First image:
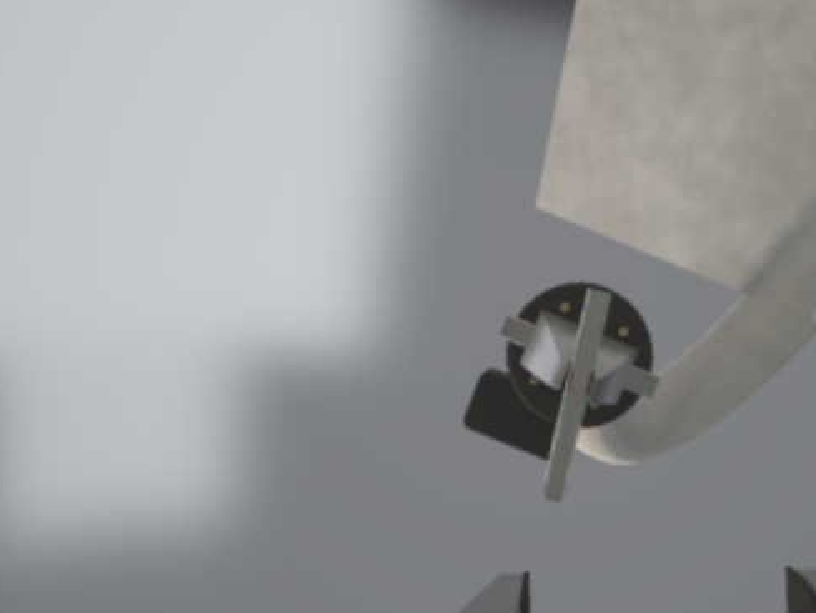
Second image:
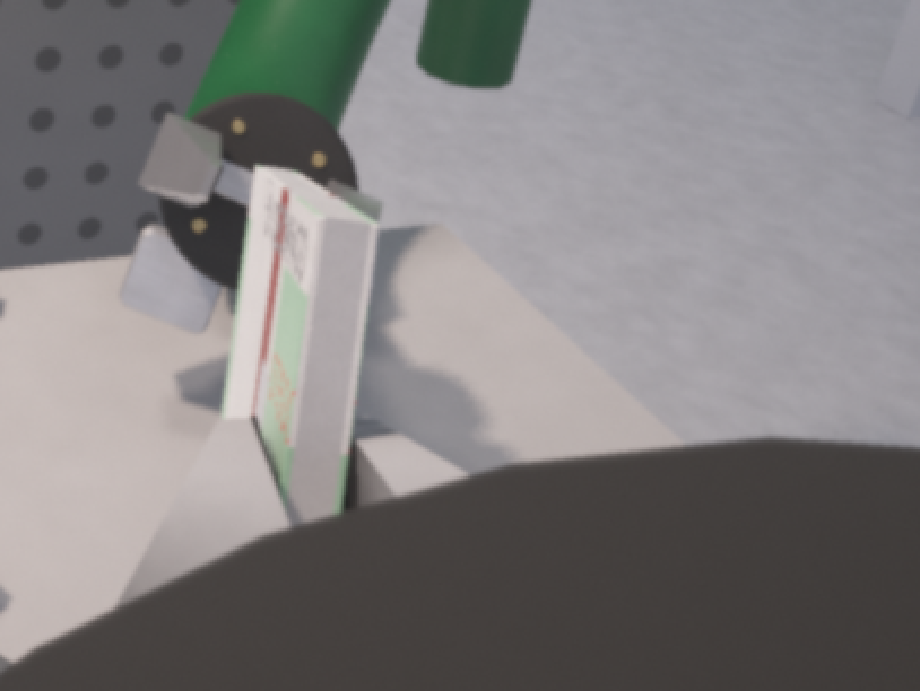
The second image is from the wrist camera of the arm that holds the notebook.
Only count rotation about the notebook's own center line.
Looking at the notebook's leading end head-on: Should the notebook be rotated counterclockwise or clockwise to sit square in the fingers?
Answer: clockwise
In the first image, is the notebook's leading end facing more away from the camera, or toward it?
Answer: toward
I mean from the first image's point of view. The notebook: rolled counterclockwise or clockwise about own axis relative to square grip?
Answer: counterclockwise
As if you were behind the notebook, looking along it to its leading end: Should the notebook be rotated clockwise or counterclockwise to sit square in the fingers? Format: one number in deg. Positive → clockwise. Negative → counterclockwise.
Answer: -9
